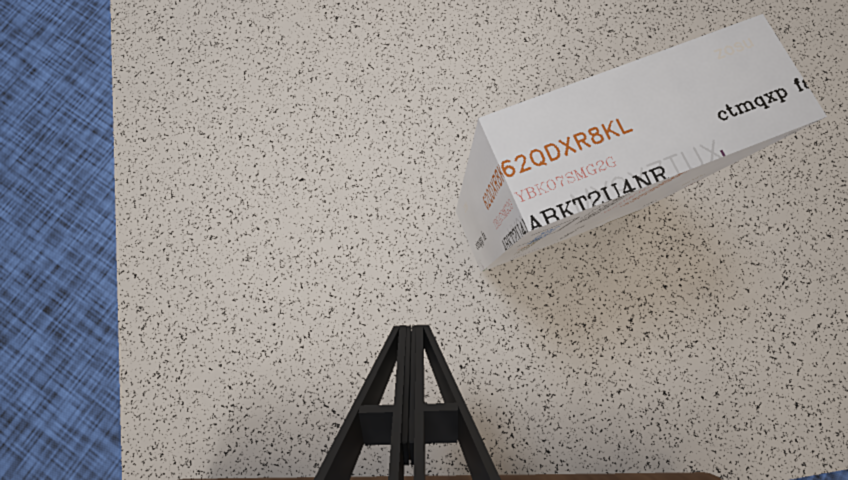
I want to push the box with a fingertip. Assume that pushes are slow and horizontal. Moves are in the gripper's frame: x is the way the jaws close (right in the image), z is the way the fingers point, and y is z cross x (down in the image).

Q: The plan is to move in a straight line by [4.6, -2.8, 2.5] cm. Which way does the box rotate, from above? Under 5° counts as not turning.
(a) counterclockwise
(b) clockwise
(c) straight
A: c
